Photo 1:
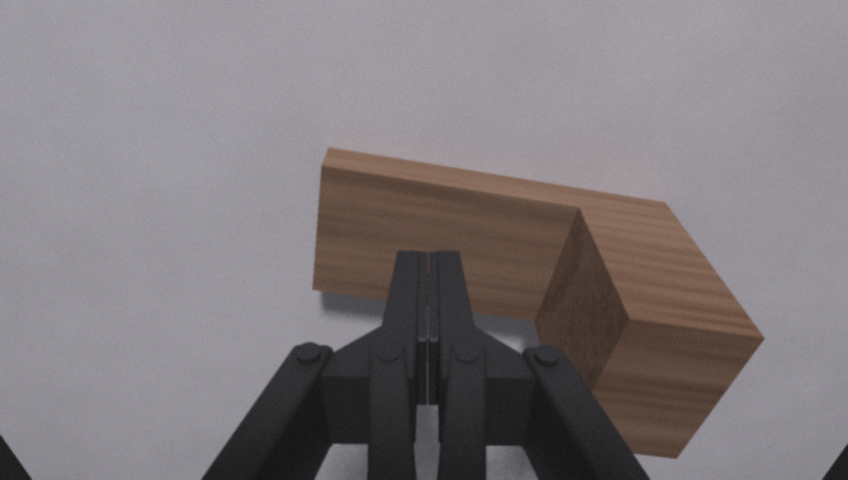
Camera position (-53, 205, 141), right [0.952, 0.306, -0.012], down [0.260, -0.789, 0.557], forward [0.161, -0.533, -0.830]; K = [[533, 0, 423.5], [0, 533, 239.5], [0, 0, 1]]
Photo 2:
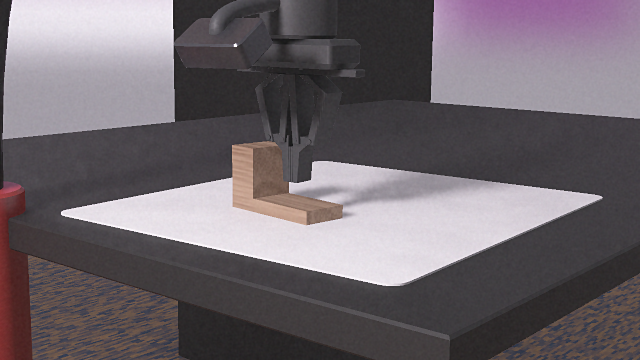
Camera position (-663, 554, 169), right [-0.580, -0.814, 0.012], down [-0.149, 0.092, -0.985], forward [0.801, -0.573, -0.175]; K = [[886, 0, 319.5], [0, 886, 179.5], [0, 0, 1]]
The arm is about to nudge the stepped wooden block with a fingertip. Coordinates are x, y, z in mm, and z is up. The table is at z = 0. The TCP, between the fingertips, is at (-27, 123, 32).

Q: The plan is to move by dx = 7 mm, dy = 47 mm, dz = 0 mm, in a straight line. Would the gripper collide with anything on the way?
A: No
